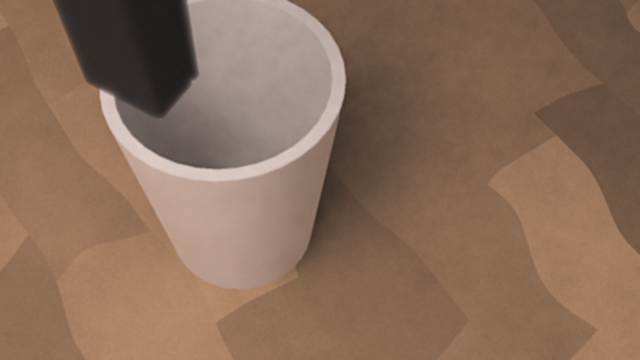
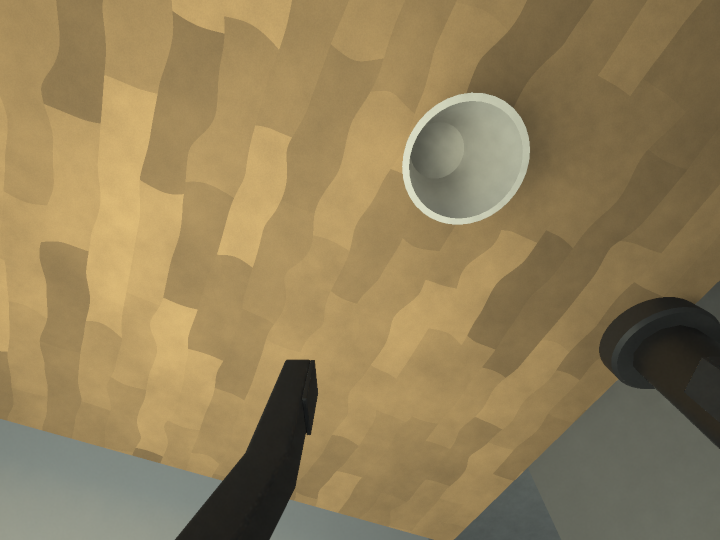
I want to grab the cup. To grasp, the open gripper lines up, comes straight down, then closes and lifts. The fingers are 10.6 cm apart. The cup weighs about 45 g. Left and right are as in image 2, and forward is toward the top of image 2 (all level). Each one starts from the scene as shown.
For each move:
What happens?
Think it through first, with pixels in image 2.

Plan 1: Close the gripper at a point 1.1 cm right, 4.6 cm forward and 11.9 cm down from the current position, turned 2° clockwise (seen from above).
Open fingertips: (360, 158) and (550, 161)
Their height above the table: 6.1 cm
Way in: clear.
The fingers overlap it by 1.6 cm from their tips.
Width at the pads: 6.3 cm
Once gripped, the pads press on it about 5° from head-on.
Weight: about 45 g
Center of mass: (447, 156), 0.3 cm horizontally from the middle of where it's gripped
The pads can hold that.
Answer: It's held firmly, and lifts cleanly.

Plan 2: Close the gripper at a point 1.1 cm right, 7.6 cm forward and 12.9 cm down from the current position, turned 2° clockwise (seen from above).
Open fingertips: (360, 98) and (555, 101)
Their height above the table: 5.2 cm
Way in: clear.
The fingers overlap it by 2.5 cm from their tips.
They meet a corner or a slope.
That's too steep for friction to hold.
Answer: It slips out as the fingers close.
